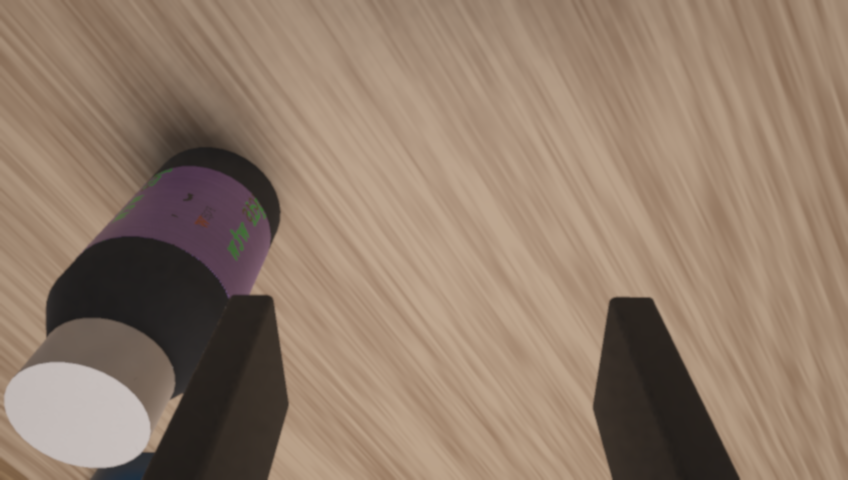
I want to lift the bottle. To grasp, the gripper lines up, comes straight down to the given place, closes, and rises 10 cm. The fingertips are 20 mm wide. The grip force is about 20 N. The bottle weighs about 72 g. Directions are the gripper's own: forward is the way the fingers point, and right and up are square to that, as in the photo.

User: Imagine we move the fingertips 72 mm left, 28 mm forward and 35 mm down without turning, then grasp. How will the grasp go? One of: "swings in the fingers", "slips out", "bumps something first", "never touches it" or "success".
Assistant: success
